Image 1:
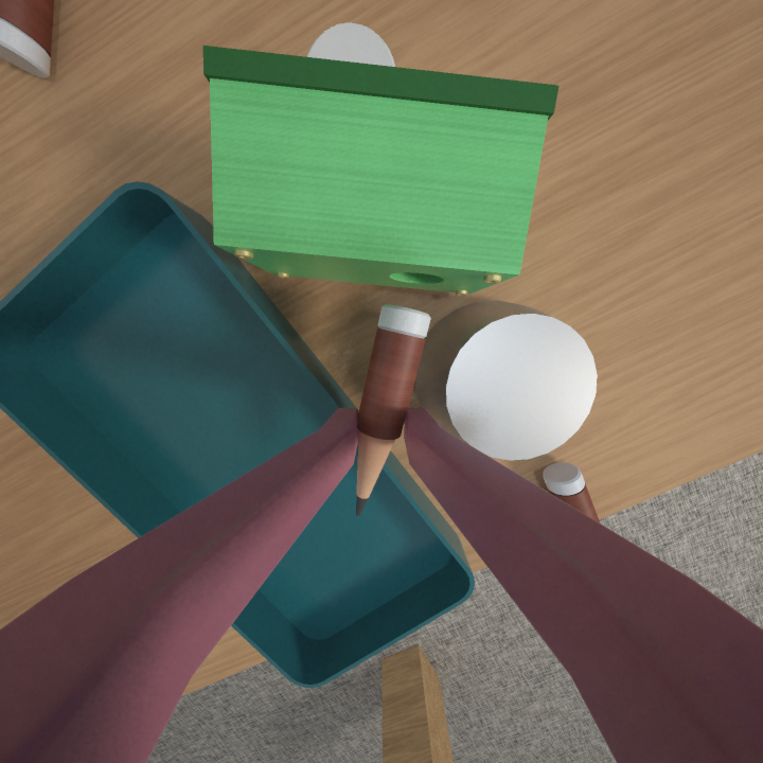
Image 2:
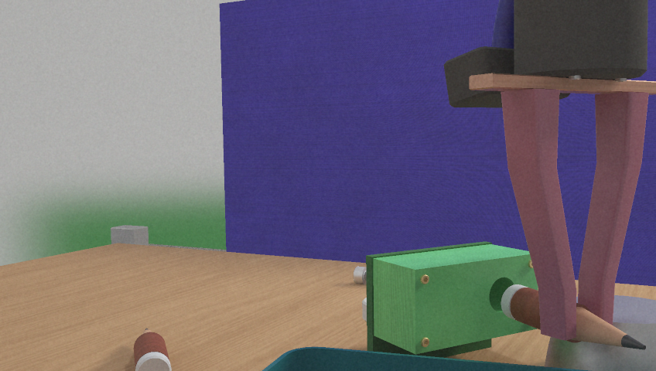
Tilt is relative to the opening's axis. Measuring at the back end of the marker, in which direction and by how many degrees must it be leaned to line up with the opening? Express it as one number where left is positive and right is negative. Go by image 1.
-8°
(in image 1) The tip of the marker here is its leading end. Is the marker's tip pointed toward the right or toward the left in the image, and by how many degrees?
Toward the right, 8°
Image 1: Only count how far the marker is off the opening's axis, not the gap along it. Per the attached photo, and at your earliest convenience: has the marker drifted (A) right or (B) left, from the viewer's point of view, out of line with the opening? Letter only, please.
B
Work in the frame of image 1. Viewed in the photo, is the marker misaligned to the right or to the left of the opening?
Left
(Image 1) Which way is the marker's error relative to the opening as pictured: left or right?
Left
